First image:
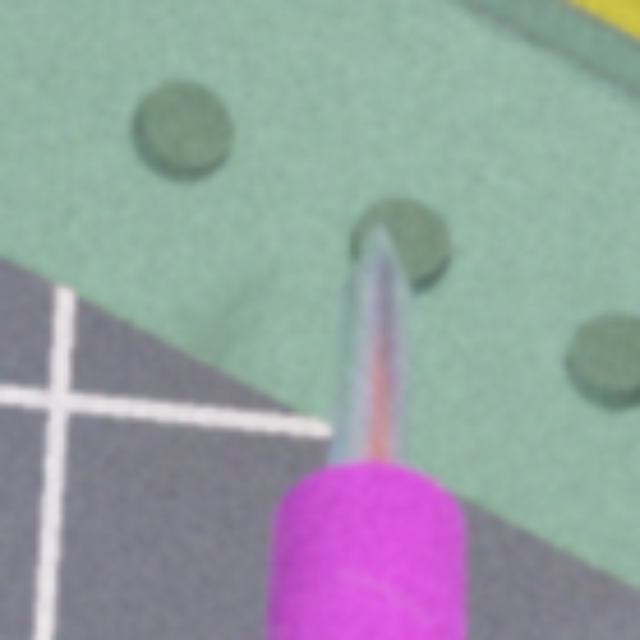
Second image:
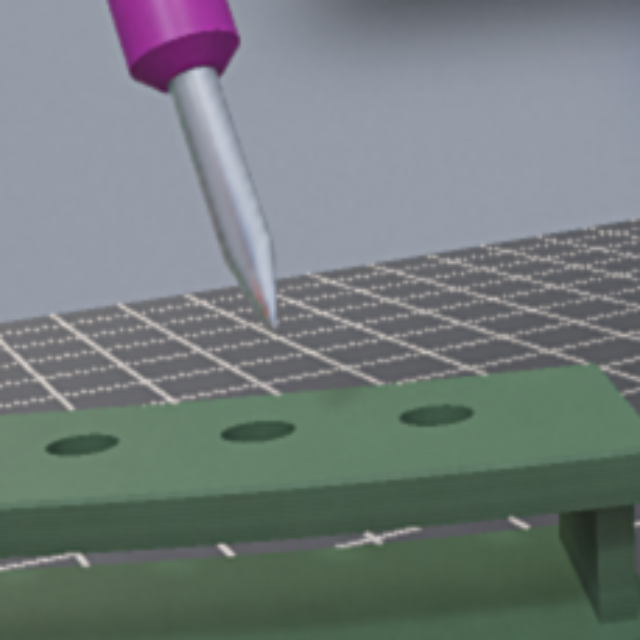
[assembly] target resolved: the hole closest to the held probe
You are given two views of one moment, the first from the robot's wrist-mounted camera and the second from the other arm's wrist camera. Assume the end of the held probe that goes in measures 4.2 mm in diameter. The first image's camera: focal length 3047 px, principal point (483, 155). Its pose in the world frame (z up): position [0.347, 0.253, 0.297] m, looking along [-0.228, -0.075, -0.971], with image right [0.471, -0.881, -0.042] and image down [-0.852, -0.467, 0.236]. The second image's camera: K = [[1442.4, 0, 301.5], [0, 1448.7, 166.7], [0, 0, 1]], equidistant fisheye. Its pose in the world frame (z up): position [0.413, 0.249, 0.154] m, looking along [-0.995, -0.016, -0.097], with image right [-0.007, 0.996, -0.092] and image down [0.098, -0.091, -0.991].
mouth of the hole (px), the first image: (400, 248)
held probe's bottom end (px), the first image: (379, 227)
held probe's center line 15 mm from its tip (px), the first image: (372, 410)
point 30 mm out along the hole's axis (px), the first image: (359, 407)
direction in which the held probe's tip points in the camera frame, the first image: [0.00, -0.62, 0.78]
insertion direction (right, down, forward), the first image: [0.04, -0.24, 0.97]
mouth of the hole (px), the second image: (258, 431)
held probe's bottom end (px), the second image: (273, 328)
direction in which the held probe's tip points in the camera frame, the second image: [0.31, 0.91, -0.26]
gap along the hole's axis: 9 mm
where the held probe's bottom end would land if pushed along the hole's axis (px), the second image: (284, 439)
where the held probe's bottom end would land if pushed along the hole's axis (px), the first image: (390, 187)
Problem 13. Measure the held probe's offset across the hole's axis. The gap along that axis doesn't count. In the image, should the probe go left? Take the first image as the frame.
No
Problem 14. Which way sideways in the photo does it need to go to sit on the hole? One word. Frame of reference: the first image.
right
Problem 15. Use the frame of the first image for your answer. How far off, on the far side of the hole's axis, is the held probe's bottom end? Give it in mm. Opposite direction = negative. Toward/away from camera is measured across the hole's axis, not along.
-3
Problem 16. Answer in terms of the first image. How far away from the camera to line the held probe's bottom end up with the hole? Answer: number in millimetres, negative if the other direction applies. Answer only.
+3
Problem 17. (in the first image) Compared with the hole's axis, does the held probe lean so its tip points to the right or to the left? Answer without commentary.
left
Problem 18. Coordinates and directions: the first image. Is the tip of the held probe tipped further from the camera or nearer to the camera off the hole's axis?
nearer
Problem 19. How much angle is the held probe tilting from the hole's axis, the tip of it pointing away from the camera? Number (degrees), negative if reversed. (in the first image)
-23
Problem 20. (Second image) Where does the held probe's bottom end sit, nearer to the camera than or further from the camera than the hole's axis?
nearer
